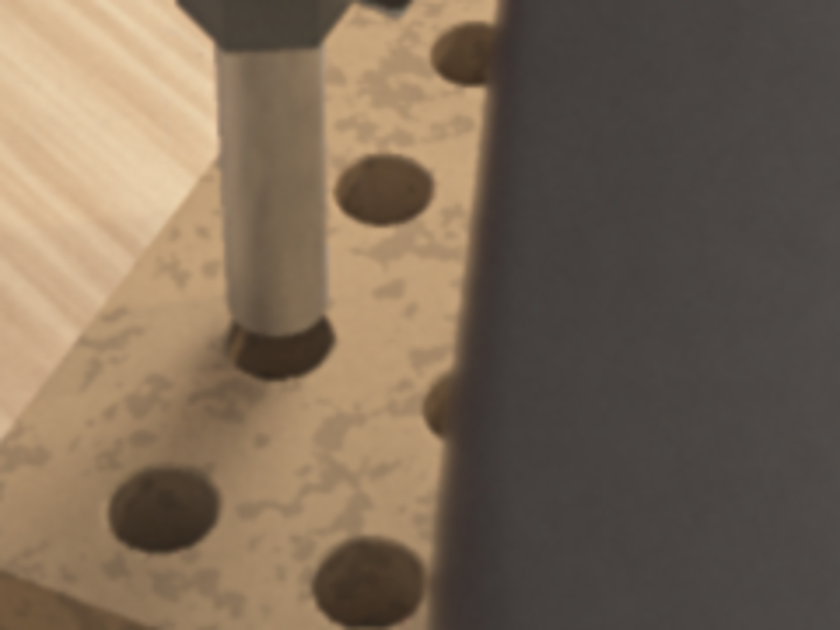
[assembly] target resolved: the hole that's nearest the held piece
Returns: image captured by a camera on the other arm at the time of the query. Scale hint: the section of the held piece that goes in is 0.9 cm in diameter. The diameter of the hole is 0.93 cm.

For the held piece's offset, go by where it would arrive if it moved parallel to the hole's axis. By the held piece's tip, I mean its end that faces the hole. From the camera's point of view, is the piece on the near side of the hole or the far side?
The far side.

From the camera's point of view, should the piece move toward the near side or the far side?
Toward the near side.
